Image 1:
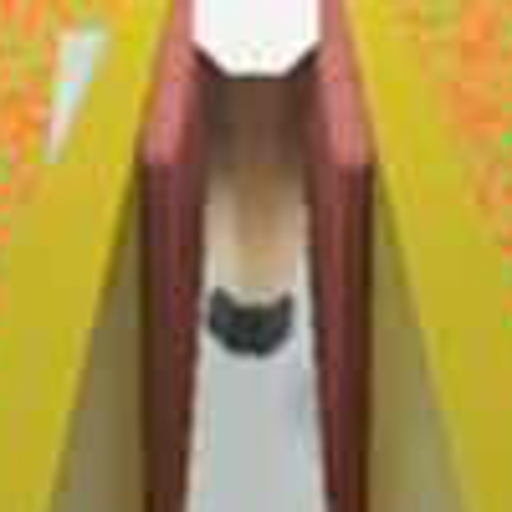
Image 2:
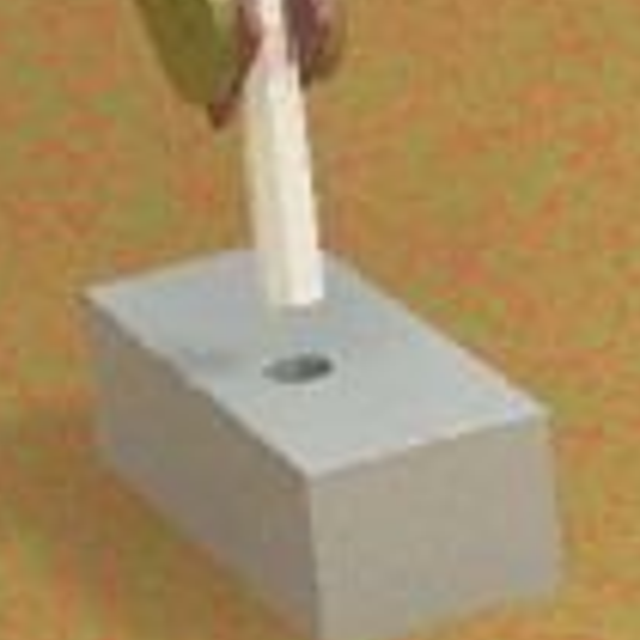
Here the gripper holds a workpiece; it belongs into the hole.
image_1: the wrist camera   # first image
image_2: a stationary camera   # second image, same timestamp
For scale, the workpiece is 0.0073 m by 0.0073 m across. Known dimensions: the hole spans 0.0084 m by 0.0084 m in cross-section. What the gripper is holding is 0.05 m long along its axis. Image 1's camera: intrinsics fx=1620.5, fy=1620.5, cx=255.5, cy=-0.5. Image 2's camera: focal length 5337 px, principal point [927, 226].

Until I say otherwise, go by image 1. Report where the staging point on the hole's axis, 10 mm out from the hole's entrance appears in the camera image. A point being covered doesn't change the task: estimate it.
[257, 267]
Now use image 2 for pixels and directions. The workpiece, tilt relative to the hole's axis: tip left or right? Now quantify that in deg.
0 degrees
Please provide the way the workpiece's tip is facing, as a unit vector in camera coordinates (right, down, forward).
[0.09, 0.97, 0.21]
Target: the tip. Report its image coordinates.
[292, 299]
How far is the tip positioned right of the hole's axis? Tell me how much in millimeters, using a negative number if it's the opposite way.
+0.3
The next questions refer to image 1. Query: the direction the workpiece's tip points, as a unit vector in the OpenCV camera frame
[0.00, 0.44, 0.90]
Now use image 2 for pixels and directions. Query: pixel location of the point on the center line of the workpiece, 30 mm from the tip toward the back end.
[265, 67]
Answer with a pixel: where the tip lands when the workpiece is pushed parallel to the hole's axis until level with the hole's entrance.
[300, 370]
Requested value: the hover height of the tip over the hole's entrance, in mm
9.8 mm
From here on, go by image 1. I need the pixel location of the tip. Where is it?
[256, 263]
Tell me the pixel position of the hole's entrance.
[251, 314]
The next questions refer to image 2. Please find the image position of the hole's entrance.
[298, 369]
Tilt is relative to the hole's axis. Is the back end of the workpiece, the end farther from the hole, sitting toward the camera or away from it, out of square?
Away from it
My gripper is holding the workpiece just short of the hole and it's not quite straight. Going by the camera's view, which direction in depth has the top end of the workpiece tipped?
Away from the camera
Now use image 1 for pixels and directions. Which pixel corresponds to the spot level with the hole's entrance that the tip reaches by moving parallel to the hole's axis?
[249, 310]
